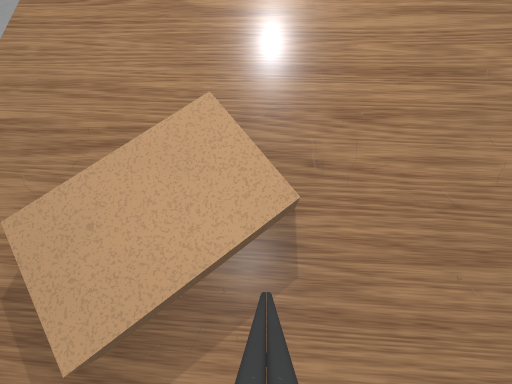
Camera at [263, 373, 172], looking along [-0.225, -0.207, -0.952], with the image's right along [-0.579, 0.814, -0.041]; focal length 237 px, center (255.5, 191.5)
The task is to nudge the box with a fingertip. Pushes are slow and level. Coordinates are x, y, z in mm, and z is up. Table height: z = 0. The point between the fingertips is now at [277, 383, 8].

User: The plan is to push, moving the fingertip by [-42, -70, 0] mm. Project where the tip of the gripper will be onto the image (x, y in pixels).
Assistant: [220, 184]

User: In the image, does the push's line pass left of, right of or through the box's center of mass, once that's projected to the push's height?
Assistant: Right of it

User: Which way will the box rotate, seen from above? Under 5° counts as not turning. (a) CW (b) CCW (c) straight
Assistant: b
